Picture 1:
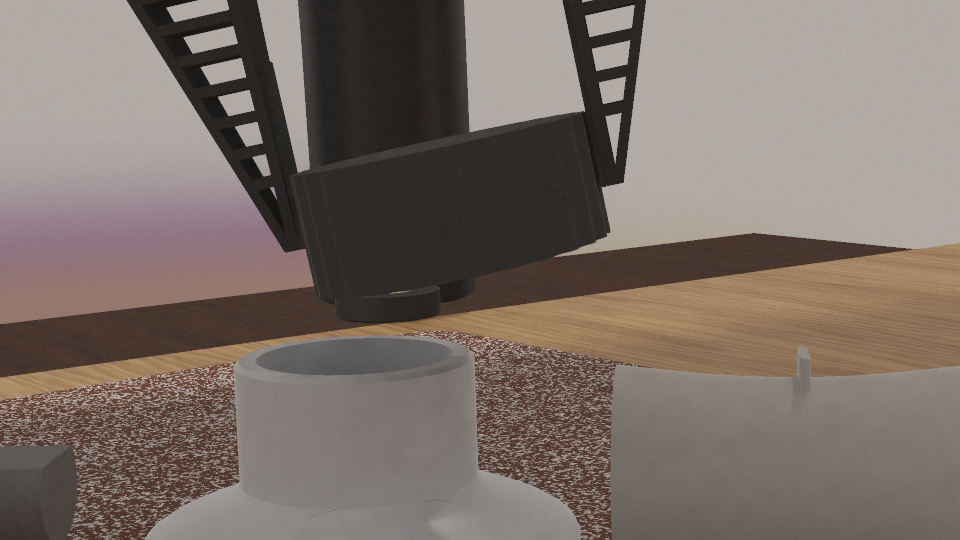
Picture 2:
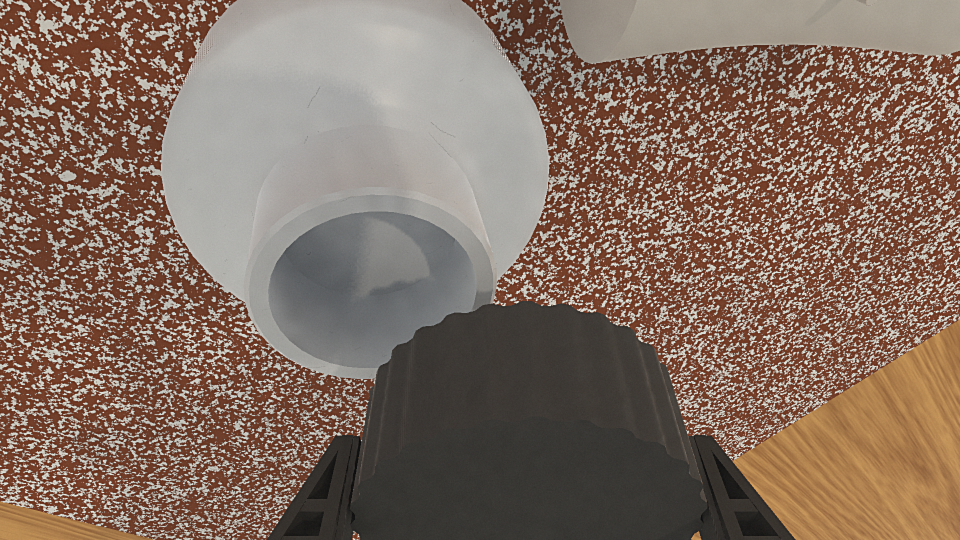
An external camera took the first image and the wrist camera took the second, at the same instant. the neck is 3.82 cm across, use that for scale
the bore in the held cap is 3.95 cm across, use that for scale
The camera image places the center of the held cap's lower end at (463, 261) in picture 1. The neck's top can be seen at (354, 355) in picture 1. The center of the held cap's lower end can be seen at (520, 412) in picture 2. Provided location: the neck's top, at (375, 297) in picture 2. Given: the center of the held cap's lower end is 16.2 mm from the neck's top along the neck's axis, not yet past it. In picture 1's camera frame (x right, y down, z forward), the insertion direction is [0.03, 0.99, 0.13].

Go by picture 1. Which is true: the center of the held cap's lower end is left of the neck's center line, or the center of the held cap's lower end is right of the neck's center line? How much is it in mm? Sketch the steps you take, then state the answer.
Leading end at (463, 261), neck at (354, 355)
Gap along the axis ≈ 16.2 mm
Pushed straight on, it lands at (466, 368)
Its miss has a component of 111.6 px right
Scale that way ≈ 6.47 px/mm
Offset = 111.6 / 6.47 = 17.2 mm
Final answer: Right, 17.2 mm

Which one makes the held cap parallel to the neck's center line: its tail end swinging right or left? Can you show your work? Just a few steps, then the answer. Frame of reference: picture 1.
Leading end at (463, 261)
10 mm back along its center line: (448, 196)
If it were straight, that would be at (461, 195)
The difference has a component of 12.0 px left
At about 6.74 px/mm, that's 12.0 / 6.74 = 1.8 mm
Its tail end leans asin(1.8 / 10) = 10° that way, so its leading end points right
Final answer: Right

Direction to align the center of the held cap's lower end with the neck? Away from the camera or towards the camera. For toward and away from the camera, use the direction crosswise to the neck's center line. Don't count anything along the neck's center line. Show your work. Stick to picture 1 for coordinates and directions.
Picture 1: leading end at (463, 261), neck at (354, 355)
Picture 2: leading end at (520, 412), neck at (375, 297)
Let g be the gap along the axis, d the offset away from picture 1's camera, and s the offset to the right in picture 1
s ≈ 17.3 mm
In picture 1 it looks 13.2 mm out along the axis: 0.98 g + 0.18 d - 0.01 s = 13.2
In picture 2 it looks 19.0 mm out along the axis: 0.66 g - 0.74 d - 0.14 s = 19.0
Solving: g = 16.3 mm, d = -14.4 mm
Final answer: Away

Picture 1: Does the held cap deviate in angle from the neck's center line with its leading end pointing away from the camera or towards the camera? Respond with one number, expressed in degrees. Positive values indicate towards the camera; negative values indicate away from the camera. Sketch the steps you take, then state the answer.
If it were straight, the held cap would be seen about 83° from end-on
It's seen about 84° from end-on
Its tail end leans 84 - 83 = 1° away from the camera, so its leading end points towards the camera
Final answer: 1
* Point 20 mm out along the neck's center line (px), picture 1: (349, 230)
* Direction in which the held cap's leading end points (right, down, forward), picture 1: [0.21, 0.97, 0.11]
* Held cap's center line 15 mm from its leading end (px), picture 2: (525, 504)
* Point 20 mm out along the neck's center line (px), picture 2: (384, 399)
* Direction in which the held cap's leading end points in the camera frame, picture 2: [0.00, -0.63, 0.77]
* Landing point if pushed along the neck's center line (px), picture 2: (498, 336)

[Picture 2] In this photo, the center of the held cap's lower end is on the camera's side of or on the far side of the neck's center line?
Far side

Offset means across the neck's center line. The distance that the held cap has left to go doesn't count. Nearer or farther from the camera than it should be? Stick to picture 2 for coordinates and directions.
farther

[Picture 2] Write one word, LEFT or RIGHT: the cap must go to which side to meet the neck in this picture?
LEFT

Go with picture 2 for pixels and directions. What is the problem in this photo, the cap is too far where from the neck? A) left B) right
B

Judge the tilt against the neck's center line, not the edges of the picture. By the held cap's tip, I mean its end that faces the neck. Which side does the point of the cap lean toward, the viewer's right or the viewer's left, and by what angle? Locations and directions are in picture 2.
The viewer's right, 10°

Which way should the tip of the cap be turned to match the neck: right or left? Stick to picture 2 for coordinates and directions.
Left
